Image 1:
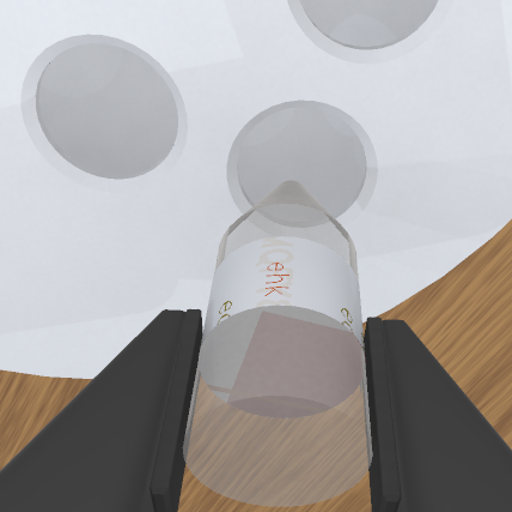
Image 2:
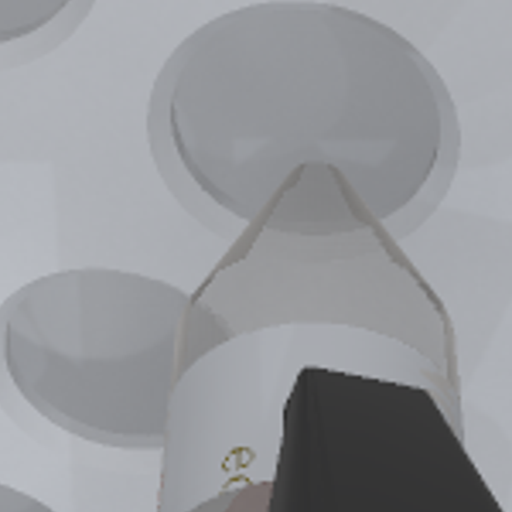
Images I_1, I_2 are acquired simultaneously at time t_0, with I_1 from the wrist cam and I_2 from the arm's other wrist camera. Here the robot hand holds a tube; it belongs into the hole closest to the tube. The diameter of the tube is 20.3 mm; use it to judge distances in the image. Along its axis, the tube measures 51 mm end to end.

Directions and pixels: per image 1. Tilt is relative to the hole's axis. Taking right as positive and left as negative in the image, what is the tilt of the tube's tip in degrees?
3°
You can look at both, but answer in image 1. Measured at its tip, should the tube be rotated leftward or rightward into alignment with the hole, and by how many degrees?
Leftward, 3°
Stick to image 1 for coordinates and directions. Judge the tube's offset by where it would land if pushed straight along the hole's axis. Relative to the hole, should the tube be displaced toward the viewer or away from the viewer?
Toward the viewer
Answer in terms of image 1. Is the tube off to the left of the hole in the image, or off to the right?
It's off to the left.
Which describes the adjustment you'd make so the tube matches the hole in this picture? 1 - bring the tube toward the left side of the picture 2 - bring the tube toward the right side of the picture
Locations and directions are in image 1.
2
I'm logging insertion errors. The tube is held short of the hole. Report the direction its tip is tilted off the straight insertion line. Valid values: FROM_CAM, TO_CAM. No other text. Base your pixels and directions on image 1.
TO_CAM
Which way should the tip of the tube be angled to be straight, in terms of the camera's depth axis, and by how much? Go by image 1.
Away from the camera, 6°
